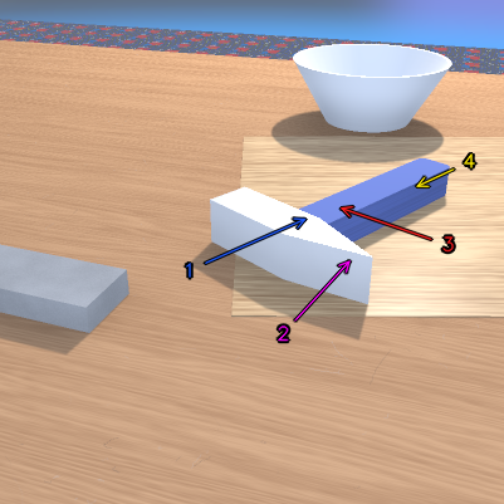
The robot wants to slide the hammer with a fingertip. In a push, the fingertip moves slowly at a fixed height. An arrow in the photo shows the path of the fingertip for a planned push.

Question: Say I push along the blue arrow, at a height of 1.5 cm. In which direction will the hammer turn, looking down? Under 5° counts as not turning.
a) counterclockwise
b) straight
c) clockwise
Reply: c
